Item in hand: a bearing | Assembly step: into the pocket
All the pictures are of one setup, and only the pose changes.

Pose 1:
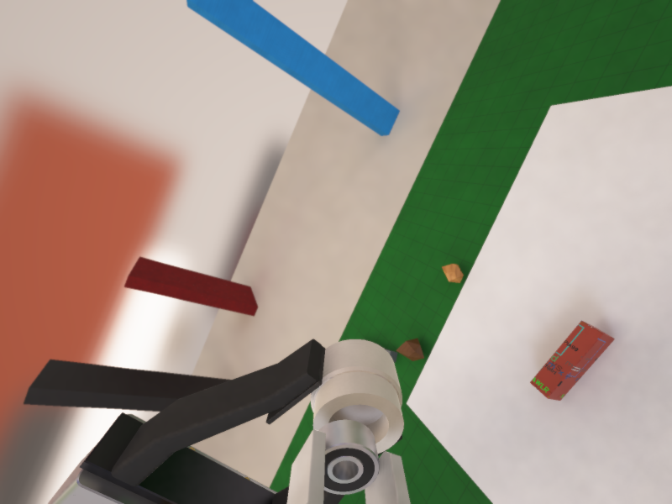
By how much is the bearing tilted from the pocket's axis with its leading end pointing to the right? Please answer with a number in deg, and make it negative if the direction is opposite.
-3.0

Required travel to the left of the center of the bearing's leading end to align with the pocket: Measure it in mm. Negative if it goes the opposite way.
-4.8

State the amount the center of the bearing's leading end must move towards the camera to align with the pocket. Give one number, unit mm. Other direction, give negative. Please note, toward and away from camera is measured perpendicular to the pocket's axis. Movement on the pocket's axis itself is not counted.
-2.5

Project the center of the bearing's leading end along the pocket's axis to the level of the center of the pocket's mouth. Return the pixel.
(342, 422)

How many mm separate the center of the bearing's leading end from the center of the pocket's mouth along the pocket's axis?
7.4 mm

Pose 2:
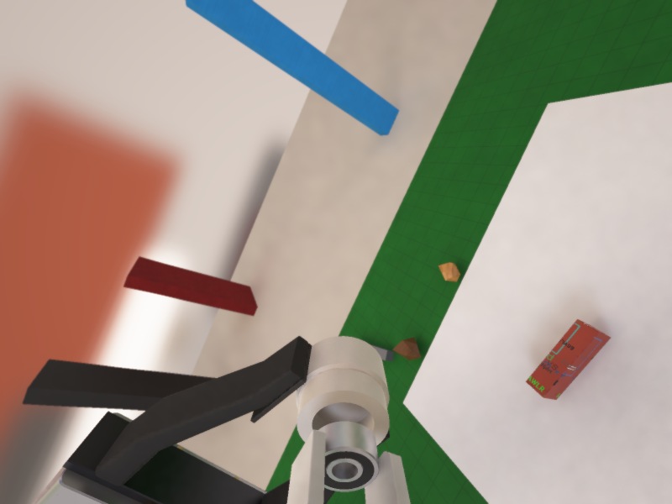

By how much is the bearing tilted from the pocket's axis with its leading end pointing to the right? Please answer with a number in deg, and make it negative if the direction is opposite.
-0.2

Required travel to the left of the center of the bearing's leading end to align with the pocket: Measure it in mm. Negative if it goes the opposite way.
0.1

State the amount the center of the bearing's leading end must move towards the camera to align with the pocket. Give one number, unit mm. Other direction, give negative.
-0.2

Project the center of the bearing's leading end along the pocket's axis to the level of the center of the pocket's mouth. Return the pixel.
(343, 424)

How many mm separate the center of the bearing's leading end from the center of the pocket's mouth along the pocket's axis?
6.1 mm

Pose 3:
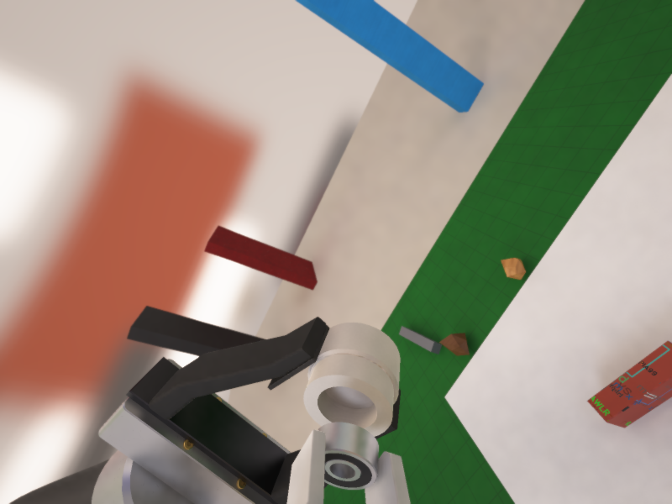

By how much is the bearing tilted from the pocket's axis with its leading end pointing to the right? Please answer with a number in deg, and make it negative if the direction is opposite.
-2.7

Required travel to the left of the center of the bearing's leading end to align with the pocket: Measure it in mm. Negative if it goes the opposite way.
2.1

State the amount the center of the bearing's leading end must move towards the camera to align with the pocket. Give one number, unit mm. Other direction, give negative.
1.7

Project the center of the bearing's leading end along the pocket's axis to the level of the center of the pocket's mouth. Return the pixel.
(352, 413)

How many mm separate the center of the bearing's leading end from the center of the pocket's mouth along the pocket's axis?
9.5 mm

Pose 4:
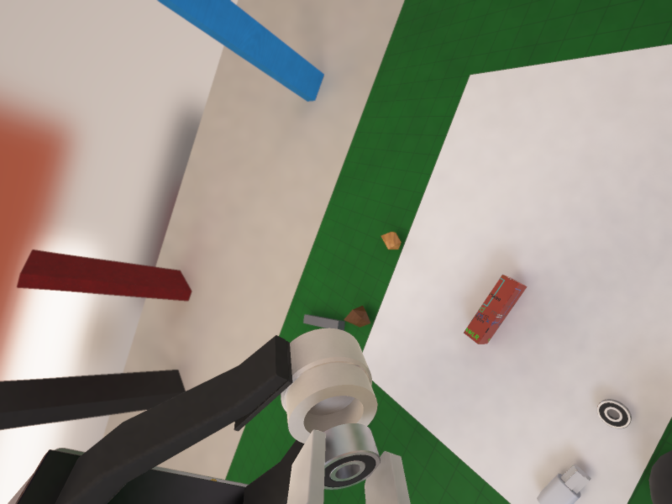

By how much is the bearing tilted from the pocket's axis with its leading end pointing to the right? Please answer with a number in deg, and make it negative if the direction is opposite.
0.4

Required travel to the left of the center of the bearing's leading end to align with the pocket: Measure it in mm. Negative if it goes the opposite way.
0.2

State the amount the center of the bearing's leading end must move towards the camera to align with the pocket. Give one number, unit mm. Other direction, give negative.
-0.2

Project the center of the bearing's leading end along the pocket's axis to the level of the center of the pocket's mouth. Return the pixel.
(334, 416)

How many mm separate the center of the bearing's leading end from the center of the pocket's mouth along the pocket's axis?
8.4 mm

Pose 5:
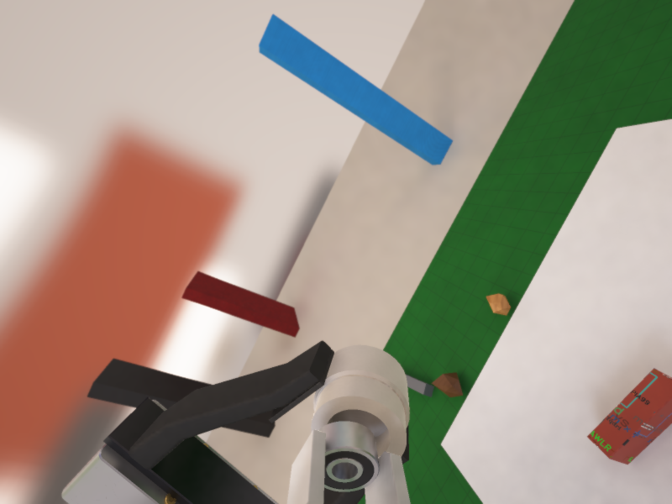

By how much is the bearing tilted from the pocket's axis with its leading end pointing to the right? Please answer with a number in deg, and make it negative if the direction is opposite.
-9.9

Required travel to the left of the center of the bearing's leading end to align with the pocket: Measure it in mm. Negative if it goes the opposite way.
-3.6

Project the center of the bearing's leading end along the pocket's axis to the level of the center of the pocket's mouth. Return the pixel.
(345, 433)

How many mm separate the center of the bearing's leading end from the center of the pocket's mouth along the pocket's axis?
3.4 mm

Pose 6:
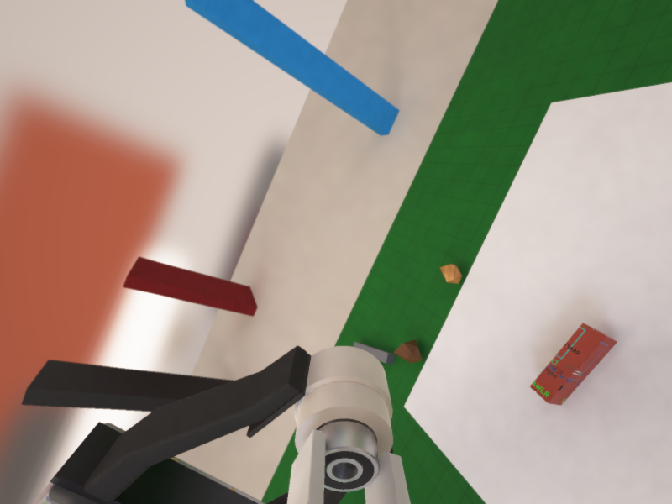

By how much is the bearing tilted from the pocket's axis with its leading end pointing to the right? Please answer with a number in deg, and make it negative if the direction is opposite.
0.0

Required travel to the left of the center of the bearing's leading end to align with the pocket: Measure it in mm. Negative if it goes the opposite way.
0.0

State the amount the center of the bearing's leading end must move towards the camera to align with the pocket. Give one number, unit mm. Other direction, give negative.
0.0

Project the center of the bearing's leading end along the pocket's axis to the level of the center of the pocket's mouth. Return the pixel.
(344, 442)

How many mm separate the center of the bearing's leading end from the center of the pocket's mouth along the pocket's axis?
0.5 mm

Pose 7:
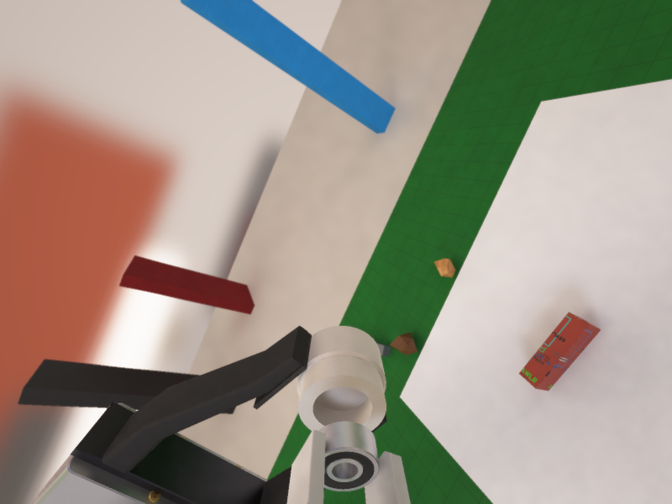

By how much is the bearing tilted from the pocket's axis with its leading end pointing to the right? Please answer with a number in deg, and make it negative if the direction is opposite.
-1.0

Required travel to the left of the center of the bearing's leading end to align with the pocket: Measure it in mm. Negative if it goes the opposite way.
-0.1

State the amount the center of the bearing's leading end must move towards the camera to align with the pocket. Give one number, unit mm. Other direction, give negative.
0.3

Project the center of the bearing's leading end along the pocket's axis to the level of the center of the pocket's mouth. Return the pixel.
(342, 409)

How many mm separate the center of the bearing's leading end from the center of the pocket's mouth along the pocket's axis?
11.4 mm

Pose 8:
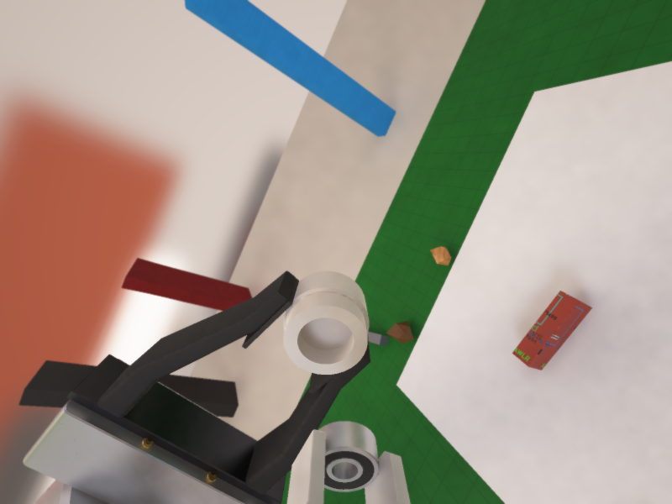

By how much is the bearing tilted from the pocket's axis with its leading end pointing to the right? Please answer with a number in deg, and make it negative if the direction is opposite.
0.3

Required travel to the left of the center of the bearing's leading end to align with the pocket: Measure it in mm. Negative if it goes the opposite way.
5.8

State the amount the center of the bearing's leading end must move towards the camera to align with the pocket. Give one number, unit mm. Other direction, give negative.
18.1

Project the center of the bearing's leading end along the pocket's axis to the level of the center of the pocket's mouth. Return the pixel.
(342, 382)

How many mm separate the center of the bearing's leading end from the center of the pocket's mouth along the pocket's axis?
23.1 mm
